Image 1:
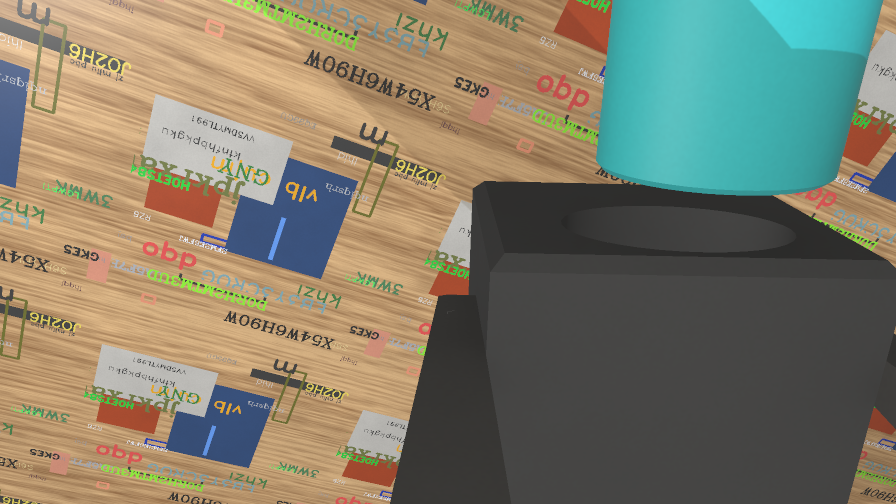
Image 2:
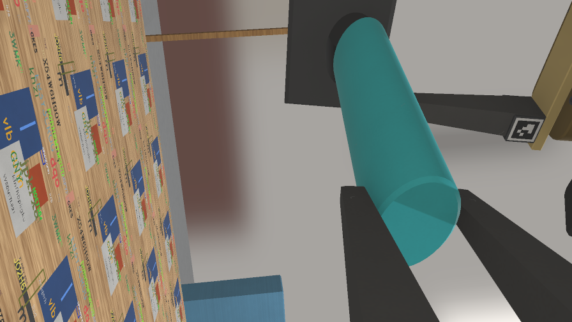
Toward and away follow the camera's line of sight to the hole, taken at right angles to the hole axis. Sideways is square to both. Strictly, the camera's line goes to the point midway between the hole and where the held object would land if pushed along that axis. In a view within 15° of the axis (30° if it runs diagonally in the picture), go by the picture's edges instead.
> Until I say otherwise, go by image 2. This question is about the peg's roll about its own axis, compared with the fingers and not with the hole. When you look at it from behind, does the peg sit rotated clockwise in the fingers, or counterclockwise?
clockwise
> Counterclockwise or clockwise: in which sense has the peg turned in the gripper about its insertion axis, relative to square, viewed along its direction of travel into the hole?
Clockwise
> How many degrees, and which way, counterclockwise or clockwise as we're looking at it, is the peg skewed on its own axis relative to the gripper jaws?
6.4 degrees clockwise
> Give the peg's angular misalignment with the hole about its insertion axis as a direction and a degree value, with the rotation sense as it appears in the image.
clockwise 6.4 deg
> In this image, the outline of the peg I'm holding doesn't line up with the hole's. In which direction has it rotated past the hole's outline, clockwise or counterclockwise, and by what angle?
Clockwise, 6.4°.
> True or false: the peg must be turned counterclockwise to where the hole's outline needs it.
True
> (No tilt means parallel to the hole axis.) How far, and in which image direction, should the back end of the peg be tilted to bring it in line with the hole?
5.1° to the left
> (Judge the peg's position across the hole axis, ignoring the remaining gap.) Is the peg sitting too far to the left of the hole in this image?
No
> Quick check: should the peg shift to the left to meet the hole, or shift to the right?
It should shift to the left.
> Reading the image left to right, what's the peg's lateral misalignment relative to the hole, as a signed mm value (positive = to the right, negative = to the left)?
+4 mm
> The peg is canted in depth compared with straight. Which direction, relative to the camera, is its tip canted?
Toward the camera
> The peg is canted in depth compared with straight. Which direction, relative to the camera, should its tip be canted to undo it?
Away from the camera
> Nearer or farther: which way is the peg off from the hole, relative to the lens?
Nearer
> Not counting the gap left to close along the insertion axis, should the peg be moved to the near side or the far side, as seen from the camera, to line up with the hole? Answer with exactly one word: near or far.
far
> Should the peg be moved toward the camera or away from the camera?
away from the camera
